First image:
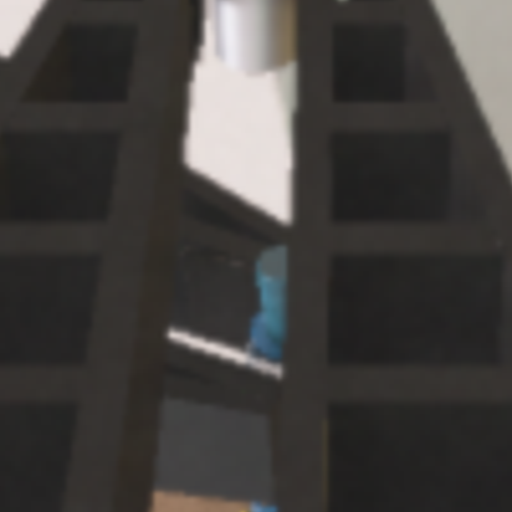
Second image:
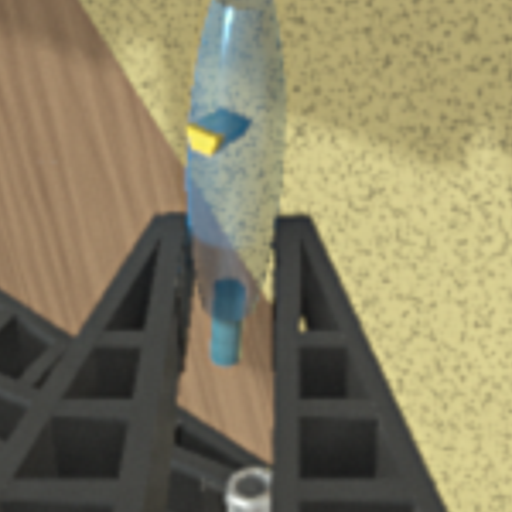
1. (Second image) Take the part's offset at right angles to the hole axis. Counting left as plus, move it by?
-1.8 mm
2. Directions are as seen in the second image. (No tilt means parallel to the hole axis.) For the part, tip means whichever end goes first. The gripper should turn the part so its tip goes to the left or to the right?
So the tip goes to the right.
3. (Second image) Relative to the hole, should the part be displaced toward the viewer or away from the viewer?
Toward the viewer
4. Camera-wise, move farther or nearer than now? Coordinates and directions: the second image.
Nearer
